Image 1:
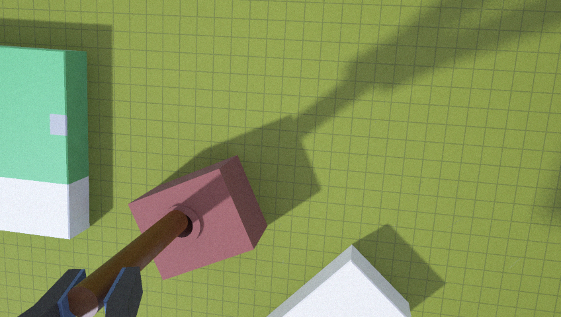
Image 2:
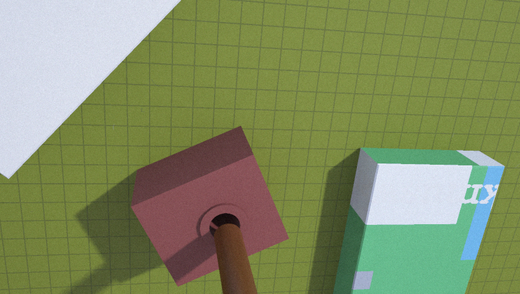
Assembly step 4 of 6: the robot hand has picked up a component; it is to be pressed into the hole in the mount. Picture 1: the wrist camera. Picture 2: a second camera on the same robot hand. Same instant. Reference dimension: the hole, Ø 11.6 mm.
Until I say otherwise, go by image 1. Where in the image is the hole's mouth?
x=180, y=225
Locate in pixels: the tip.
x=176, y=221
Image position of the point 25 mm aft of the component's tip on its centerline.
x=153, y=241
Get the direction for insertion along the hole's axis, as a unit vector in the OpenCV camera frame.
[0.16, -0.20, 0.97]
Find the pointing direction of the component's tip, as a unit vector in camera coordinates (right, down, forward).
[0.16, -0.20, 0.97]
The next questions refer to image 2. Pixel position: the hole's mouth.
x=224, y=226
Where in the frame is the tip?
x=227, y=235
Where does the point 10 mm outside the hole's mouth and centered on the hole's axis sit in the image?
x=227, y=241
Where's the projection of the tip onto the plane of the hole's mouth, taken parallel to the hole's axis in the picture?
x=227, y=232
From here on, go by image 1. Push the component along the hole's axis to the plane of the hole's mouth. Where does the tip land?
x=178, y=219
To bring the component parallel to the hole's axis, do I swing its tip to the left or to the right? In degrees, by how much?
0 degrees
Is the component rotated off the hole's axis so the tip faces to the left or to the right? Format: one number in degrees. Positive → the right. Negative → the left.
0
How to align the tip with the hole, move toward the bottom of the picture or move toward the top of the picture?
Down
